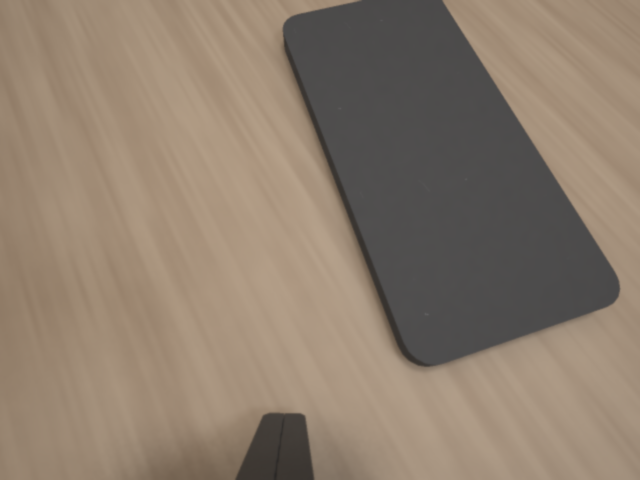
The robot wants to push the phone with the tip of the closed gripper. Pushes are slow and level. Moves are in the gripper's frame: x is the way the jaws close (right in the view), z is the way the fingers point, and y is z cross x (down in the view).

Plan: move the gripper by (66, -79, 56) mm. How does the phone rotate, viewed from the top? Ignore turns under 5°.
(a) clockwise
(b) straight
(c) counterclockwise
c

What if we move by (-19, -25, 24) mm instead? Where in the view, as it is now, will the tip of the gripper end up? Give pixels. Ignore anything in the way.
(236, 309)
